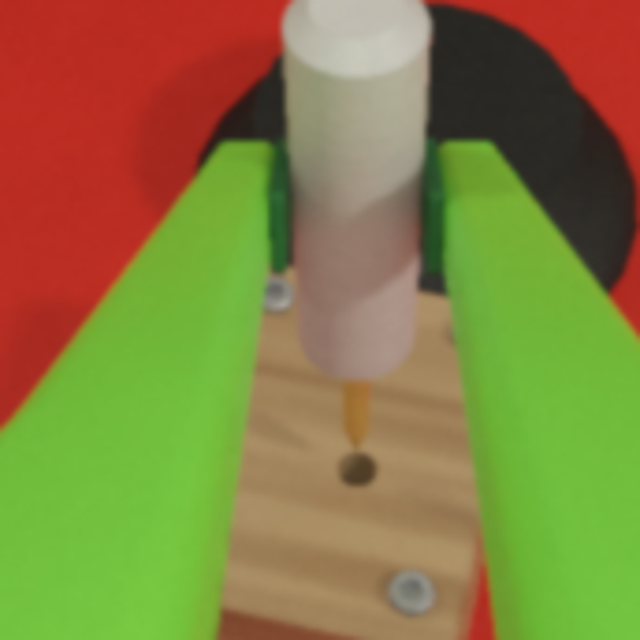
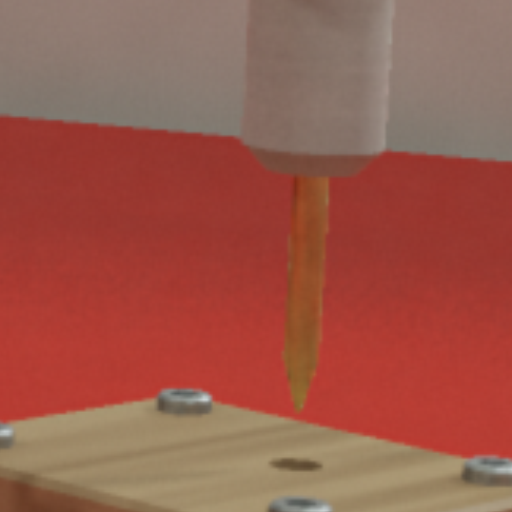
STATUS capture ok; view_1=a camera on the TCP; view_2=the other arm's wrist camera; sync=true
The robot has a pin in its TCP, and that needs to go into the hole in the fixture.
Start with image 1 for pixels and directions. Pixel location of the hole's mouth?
[357, 469]

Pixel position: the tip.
[356, 448]

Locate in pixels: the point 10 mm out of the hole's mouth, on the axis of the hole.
[357, 420]

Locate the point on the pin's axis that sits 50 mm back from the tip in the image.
[356, 131]

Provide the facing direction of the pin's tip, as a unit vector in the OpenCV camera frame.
[0.00, 0.65, 0.76]

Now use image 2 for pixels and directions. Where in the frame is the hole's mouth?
[295, 464]

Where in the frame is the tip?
[298, 411]

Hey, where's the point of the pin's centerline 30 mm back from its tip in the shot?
[319, 38]

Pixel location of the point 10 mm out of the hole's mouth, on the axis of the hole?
[302, 343]

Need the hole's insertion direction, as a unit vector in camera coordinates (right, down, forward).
[-0.06, 0.97, 0.22]

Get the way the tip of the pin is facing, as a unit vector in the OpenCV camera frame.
[-0.06, 0.97, 0.22]

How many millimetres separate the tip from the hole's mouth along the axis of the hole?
4.4 mm

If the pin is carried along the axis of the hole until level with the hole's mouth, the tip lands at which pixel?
[295, 465]

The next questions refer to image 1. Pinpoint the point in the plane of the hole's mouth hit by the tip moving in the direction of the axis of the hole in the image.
[356, 469]
